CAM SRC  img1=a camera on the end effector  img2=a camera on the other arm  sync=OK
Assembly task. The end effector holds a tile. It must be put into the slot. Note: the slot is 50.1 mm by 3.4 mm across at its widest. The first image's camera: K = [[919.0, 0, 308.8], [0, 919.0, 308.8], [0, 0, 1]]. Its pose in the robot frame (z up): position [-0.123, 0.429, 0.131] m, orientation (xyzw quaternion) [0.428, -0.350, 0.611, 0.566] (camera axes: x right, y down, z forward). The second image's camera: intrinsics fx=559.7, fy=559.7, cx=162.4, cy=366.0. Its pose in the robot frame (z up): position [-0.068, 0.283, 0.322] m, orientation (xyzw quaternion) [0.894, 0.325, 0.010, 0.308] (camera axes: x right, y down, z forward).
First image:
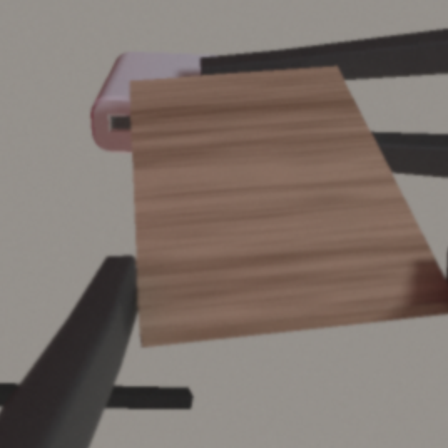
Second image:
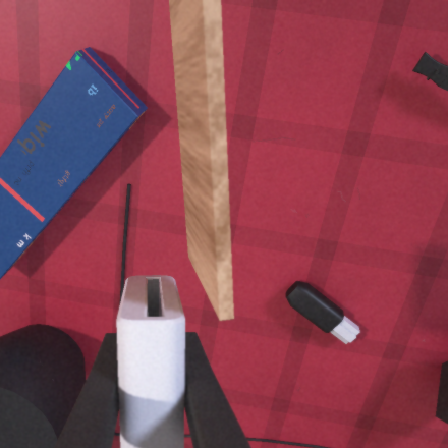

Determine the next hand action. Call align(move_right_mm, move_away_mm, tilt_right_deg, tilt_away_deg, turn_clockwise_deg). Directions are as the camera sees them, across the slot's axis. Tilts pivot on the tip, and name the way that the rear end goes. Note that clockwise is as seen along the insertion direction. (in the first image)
align(-4.0, 13.9, -9, -4, 3)
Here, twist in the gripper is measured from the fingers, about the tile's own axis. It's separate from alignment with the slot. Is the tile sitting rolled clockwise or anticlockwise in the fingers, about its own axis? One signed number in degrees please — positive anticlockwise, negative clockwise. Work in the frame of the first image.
-1
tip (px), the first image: (235, 79)
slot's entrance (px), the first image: (212, 126)
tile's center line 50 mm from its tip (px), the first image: (262, 178)
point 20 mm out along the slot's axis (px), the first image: (207, 155)
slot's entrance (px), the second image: (153, 293)
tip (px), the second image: (207, 283)
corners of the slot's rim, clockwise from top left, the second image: (147, 277), (158, 277), (162, 315), (146, 316)
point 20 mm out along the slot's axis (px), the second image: (152, 212)
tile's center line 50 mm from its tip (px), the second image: (193, 51)
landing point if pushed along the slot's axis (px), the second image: (207, 297)
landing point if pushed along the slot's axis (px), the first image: (235, 74)
